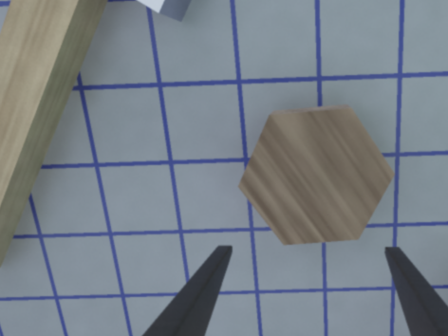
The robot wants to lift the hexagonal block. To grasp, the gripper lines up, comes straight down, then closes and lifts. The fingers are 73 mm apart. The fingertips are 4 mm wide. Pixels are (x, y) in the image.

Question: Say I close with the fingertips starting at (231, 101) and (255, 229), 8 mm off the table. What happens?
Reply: A finger catches its edge, and pushes it aside.
